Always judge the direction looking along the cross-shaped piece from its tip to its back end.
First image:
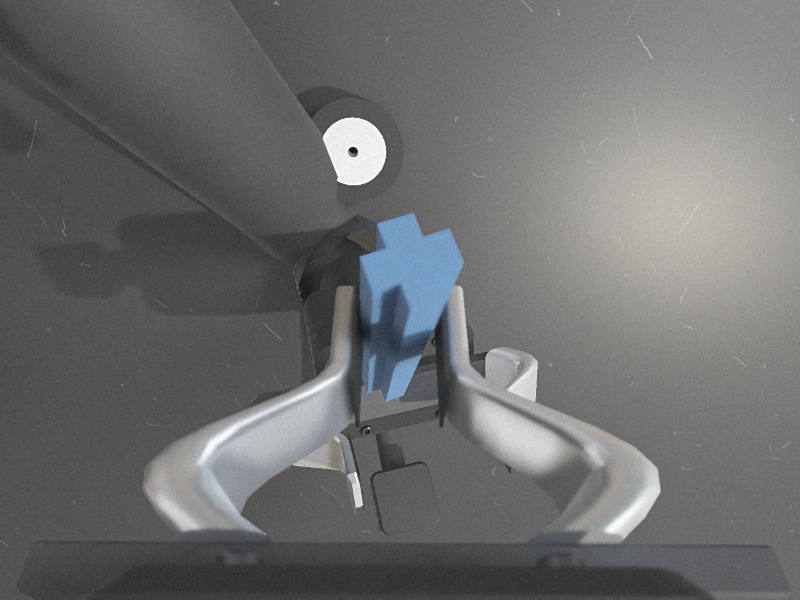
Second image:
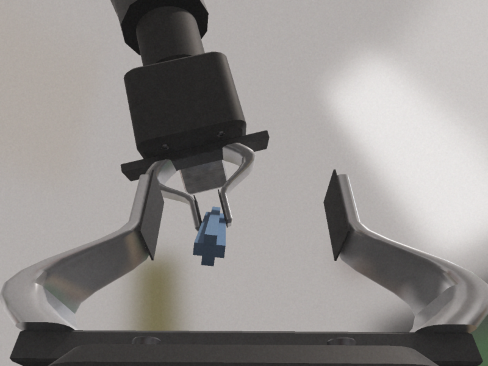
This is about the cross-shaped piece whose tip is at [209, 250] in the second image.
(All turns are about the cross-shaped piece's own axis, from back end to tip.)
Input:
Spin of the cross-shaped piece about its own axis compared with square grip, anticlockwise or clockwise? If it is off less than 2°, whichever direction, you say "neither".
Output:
clockwise
